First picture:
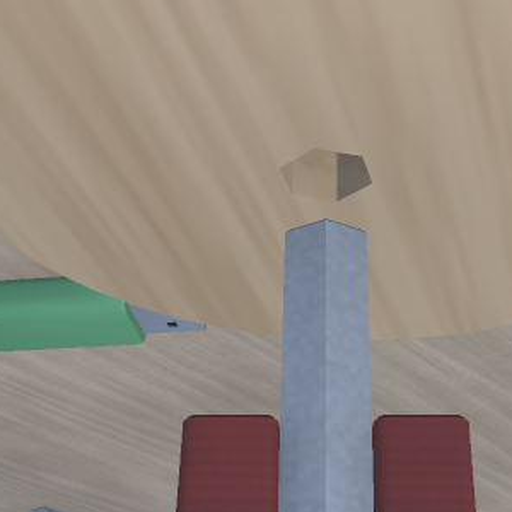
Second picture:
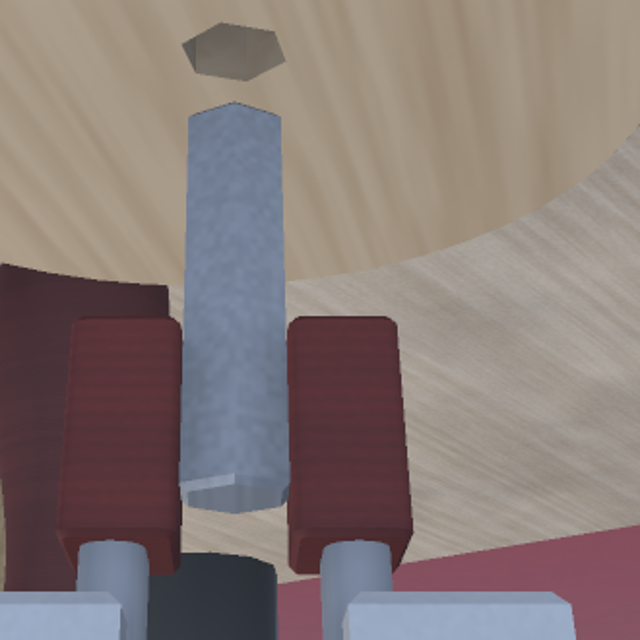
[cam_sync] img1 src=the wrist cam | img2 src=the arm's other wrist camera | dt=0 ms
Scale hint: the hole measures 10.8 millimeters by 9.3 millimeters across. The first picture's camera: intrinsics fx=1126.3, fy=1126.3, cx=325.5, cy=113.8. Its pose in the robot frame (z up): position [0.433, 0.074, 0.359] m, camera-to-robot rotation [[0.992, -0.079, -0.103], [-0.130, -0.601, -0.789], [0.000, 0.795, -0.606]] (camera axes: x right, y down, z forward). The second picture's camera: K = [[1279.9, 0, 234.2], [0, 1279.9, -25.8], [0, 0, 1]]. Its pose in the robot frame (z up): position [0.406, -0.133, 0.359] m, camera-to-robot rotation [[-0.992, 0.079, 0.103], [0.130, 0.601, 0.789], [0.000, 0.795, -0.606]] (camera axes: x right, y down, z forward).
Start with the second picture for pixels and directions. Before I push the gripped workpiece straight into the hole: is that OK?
Not yet. Roll the gripped workpiece 14° anticlockwise, as seen from its back end. Then push it straight in.
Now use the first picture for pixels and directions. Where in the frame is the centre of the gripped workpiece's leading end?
[325, 239]
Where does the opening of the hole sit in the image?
[326, 175]
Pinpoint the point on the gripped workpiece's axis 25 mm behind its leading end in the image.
[325, 471]
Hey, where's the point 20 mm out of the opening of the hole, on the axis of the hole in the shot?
[326, 341]
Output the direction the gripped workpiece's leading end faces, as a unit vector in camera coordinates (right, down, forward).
[0.00, -0.80, 0.61]
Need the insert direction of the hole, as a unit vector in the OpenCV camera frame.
[0.00, -0.80, 0.61]
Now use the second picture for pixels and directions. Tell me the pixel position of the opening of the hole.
[234, 52]
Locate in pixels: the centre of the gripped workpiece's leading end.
[234, 125]
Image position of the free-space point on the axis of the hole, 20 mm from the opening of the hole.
[234, 239]
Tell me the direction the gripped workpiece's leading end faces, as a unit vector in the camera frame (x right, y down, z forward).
[0.00, -0.80, 0.61]
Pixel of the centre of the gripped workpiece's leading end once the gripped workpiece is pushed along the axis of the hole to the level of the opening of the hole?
[234, 52]
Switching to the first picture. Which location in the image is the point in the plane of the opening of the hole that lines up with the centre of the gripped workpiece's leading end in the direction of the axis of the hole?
[325, 175]
